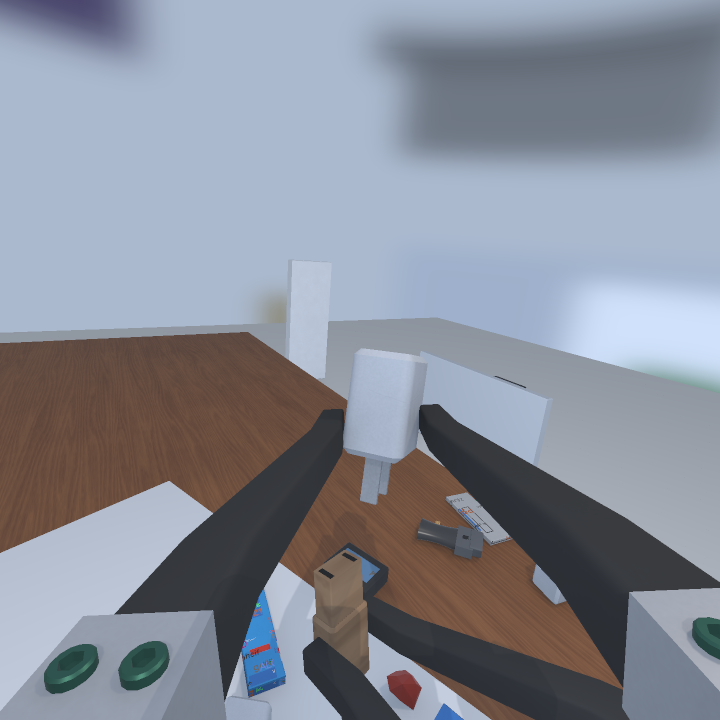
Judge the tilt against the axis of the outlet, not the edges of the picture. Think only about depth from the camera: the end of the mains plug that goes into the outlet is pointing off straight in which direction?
Toward the camera
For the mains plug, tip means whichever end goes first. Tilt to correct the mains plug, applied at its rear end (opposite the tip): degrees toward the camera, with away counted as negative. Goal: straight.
7°
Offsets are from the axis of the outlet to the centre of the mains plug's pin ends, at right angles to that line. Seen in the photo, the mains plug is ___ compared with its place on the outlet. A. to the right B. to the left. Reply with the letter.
A
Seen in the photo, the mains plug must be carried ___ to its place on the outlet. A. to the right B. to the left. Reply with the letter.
B
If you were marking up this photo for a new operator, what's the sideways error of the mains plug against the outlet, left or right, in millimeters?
Right, 15 mm
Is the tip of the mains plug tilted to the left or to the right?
The tip is tilted to the left.
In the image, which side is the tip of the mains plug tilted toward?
Left
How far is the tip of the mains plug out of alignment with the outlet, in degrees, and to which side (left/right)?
10 degrees, left
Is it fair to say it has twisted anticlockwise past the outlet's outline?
Yes
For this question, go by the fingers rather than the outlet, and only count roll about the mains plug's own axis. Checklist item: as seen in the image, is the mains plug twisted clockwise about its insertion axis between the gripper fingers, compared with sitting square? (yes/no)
Yes
